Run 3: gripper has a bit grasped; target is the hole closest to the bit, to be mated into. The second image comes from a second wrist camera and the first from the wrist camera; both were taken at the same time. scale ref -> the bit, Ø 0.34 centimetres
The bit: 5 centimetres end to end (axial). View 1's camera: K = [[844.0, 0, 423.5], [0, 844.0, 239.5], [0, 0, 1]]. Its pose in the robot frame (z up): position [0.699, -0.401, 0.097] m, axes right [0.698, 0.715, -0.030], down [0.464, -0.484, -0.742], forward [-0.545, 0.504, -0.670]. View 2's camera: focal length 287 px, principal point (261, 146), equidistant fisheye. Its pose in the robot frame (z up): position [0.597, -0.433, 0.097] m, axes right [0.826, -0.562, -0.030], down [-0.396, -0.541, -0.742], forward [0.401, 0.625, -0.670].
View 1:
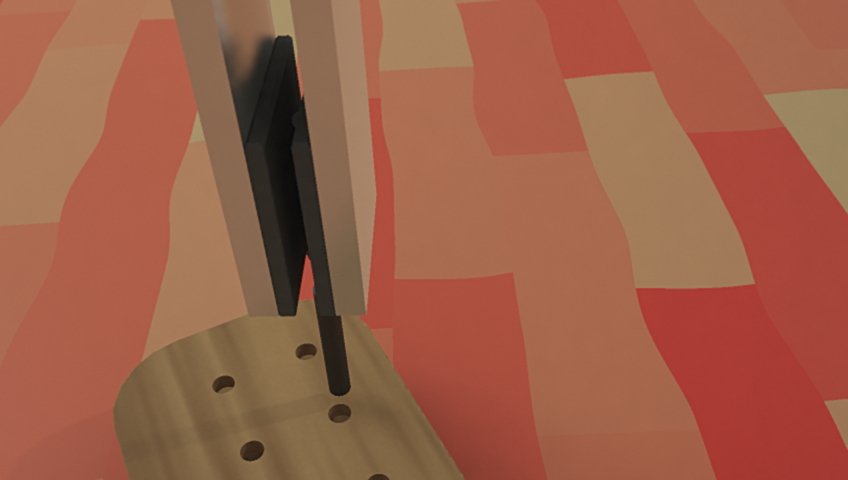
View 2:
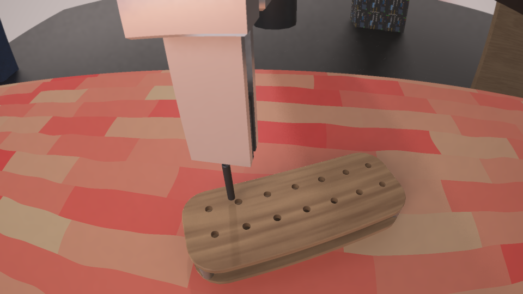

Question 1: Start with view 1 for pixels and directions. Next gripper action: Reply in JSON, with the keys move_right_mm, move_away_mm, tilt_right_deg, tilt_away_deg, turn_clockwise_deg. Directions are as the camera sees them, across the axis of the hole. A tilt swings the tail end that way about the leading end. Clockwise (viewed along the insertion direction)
{"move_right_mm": -0.7, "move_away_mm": -3.1, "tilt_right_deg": 0, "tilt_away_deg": 0, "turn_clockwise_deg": 0}
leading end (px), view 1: (340, 388)
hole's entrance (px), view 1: (339, 413)
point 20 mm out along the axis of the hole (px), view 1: (325, 326)
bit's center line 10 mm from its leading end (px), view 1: (333, 346)
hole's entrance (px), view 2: (238, 201)
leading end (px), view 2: (231, 198)
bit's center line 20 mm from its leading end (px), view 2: (226, 168)
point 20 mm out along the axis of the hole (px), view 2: (234, 172)
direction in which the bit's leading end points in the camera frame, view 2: [0.03, 0.74, 0.67]
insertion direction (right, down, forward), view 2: [0.03, 0.74, 0.67]
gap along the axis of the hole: 2 mm
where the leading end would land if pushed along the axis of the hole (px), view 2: (232, 200)
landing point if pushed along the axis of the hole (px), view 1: (341, 397)
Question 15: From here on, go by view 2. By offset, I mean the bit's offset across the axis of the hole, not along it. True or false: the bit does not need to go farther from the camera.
True
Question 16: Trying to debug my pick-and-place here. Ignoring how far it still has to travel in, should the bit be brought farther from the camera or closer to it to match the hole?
Closer
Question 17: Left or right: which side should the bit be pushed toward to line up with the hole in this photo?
right
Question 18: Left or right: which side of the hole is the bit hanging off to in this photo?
left
